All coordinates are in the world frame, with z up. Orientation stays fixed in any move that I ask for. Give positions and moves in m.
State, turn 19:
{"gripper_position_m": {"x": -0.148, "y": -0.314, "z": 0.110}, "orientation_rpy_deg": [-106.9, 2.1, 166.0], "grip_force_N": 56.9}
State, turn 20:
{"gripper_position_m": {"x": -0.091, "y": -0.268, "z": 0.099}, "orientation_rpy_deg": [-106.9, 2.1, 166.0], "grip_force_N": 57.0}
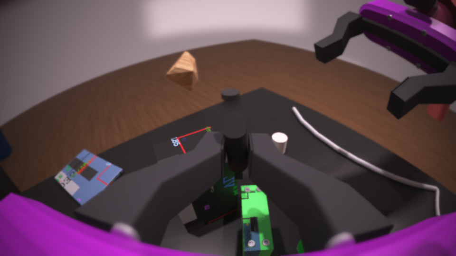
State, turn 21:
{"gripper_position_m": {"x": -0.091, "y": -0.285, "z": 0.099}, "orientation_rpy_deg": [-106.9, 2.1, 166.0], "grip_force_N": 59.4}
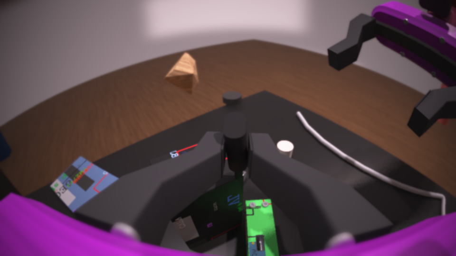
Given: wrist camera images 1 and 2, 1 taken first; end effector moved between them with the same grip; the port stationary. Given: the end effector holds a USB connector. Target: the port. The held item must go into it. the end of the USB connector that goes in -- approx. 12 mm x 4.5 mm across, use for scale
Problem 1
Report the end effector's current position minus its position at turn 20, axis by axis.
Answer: {"x": 0.000, "y": -0.017, "z": 0.000}

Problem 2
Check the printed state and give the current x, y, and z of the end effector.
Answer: {"x": -0.091, "y": -0.285, "z": 0.099}

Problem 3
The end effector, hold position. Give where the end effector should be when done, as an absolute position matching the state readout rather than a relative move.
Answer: {"x": -0.091, "y": -0.285, "z": 0.099}
